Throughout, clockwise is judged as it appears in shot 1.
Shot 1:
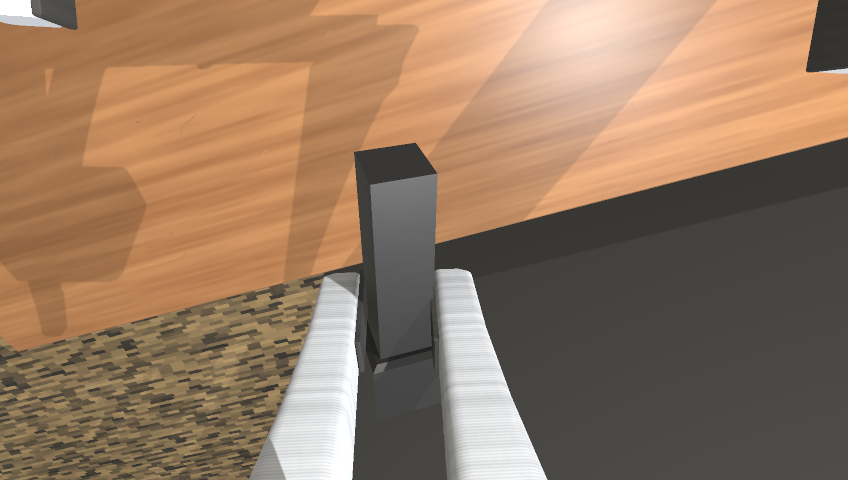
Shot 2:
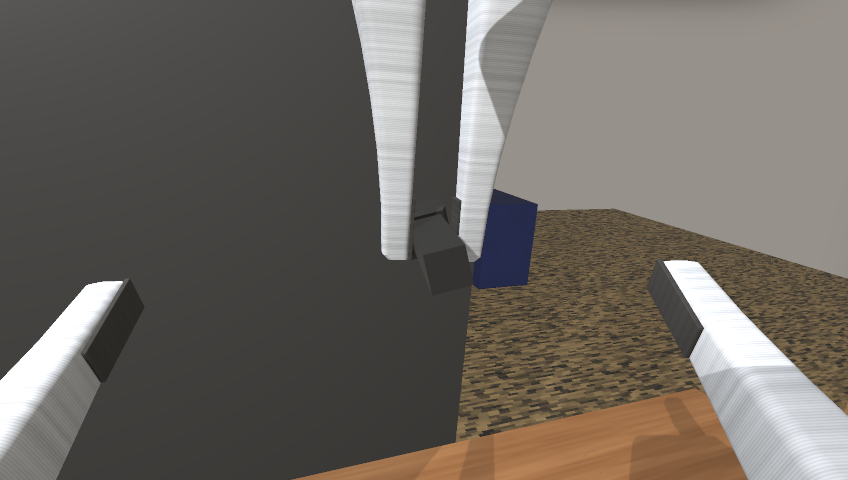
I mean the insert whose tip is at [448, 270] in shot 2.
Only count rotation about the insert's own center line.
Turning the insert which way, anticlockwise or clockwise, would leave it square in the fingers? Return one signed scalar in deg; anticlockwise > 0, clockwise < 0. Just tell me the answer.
-16.7
